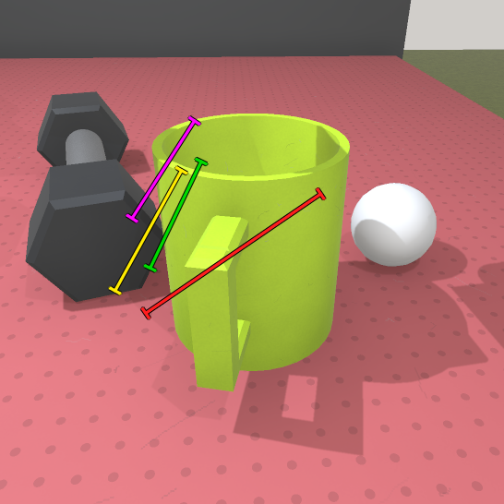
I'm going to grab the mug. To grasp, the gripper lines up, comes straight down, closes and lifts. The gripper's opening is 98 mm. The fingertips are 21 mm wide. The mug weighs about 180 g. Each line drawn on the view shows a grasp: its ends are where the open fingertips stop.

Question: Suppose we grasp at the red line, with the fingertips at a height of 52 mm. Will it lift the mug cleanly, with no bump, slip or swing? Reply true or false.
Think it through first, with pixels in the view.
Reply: Open fingertips: [145, 313] and [320, 193]
Way in: a finger hits the mug at [314, 124].
Answer: false
